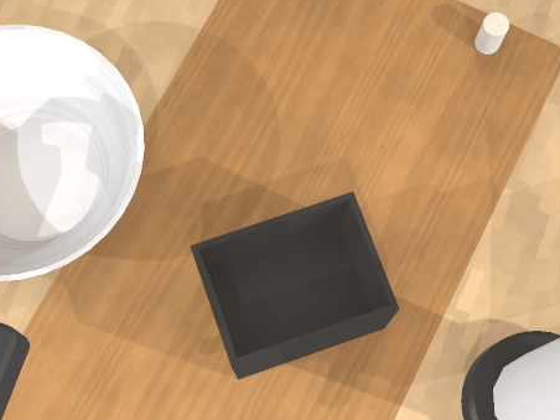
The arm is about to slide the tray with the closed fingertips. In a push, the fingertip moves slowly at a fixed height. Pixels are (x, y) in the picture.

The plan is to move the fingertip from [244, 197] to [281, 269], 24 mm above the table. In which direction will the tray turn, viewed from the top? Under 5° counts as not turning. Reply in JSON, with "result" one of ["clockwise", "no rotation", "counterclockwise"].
{"result": "no rotation"}
